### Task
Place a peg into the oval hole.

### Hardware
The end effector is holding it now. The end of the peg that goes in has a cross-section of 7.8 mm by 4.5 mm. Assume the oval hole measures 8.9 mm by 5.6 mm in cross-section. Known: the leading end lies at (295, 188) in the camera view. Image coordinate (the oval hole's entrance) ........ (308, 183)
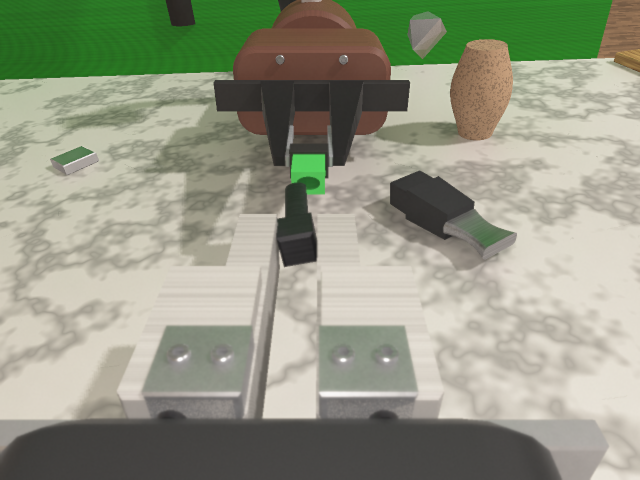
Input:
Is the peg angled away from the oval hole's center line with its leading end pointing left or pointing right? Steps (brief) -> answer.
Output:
Leading end at (295, 188)
30 mm back along its center line: (297, 232)
If it were straight, that would be at (291, 233)
The difference has a component of 5.9 px right
At about 3.21 px/mm, that's 5.9 / 3.21 = 1.8 mm
Its rear end leans asin(1.8 / 30) = 3° that way, so its leading end points left
So: Left
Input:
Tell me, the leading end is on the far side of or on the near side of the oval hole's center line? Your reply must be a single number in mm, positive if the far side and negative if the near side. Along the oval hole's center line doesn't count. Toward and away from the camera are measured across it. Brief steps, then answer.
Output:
Leading end at (295, 188), oval hole at (308, 183)
Gap along the axis ≈ 5.3 mm
Pushed straight in, it lands at (296, 181)
Its miss has a component of 1.0 px to the near side
Scale that way ≈ 2.39 px/mm
Offset = 1.0 / 2.39 = 0.4 mm
So: -0.4
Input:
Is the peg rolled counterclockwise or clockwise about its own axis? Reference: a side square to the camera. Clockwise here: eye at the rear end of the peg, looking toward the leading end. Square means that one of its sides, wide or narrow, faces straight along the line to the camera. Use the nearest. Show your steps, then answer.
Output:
Across its leading end, its midline runs from (285, 190) to (306, 186)
Square to the camera, that would run from (285, 188) to (306, 187)
So it's rolled about 9° counterclockwise
So: Counterclockwise
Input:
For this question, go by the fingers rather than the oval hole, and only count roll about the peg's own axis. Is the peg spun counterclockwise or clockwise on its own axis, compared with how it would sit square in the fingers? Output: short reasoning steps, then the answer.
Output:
Across its leading end, its midline runs from (285, 190) to (306, 186)
Square in the fingers, that would run from (285, 188) to (306, 187)
So it's rolled about 10° counterclockwise
So: Counterclockwise
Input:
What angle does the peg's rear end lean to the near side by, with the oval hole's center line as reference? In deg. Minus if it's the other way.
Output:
0
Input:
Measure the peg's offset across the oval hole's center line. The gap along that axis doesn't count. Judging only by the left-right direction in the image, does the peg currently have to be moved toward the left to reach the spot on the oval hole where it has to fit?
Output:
No
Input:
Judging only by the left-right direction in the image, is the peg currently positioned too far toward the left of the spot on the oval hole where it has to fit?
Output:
Yes
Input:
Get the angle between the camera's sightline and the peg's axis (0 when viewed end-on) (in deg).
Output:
28°
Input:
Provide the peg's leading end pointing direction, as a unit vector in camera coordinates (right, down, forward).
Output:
[-0.06, -0.56, 0.83]
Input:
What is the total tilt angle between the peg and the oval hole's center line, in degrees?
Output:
4°
